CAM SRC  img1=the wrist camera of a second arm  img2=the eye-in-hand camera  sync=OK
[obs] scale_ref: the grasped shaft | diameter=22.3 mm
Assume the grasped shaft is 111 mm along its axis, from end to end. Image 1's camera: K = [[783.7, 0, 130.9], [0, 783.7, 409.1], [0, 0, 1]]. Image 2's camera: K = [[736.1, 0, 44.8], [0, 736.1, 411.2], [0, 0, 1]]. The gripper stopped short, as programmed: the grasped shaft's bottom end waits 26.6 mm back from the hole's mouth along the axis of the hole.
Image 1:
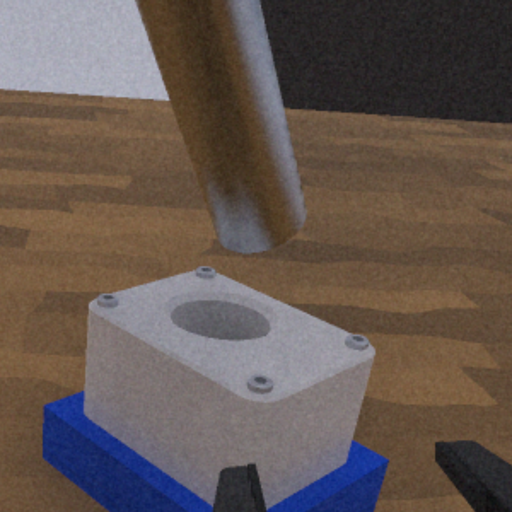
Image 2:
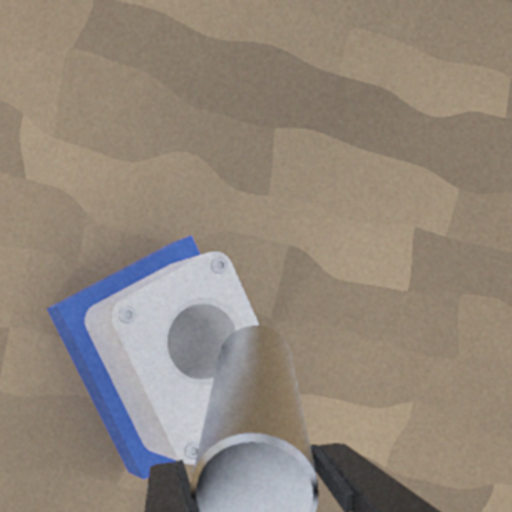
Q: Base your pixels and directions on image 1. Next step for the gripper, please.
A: Tilt the grasped shaft's back end 20 degrees to the right and 24 degrees further from the camera, pivoting on its leading end. Shift the grasped shaft 6.6 mm to the left and 3.7 mm further from the camera. Then guide it straight in.
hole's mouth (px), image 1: [221, 313]
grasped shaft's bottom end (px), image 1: [261, 224]
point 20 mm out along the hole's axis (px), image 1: [231, 241]
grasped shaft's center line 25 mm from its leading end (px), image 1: [236, 137]
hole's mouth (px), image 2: [205, 341]
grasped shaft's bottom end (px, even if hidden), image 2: [254, 359]
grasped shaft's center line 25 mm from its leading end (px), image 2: [254, 378]
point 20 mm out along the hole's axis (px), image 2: [232, 340]
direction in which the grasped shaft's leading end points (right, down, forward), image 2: [0.26, -0.28, 0.92]
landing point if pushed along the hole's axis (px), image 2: [216, 358]
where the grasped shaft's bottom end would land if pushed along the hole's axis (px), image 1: [245, 323]
